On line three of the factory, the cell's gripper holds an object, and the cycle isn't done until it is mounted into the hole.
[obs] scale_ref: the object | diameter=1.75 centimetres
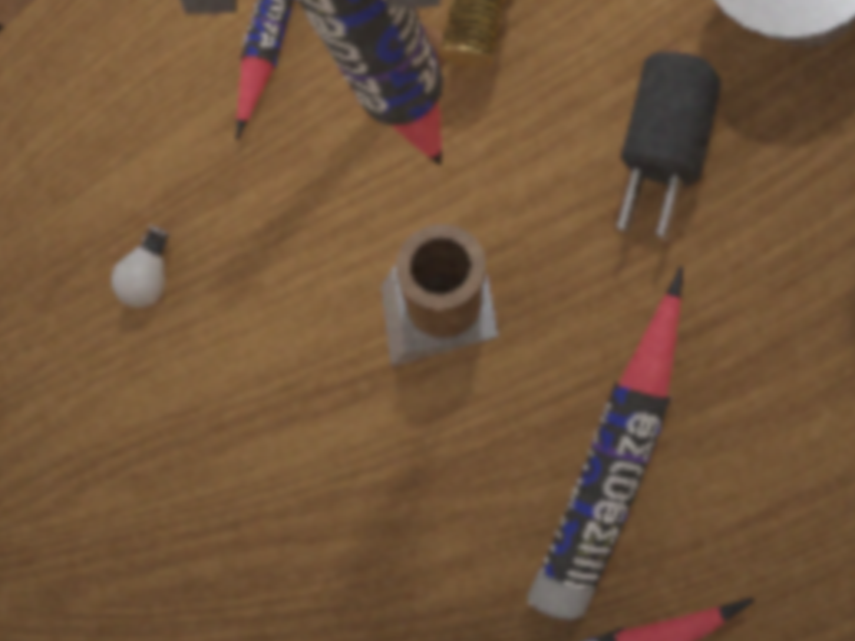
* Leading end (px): (439, 162)
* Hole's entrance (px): (440, 265)
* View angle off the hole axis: 18.4°

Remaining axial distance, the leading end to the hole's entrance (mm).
Can't tell exactly at this size: roughly 28 to 52 mm. A closer look would help.
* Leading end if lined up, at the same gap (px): (433, 201)
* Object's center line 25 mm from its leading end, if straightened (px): (434, 111)
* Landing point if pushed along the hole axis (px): (445, 232)

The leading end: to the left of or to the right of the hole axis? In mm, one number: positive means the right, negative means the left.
+2.4

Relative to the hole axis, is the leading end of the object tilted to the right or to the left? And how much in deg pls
Right, 9.5°

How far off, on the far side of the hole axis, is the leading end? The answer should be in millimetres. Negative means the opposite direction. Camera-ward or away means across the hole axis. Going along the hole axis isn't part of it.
+10.1

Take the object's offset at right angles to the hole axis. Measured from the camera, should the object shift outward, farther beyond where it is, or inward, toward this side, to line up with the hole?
Inward
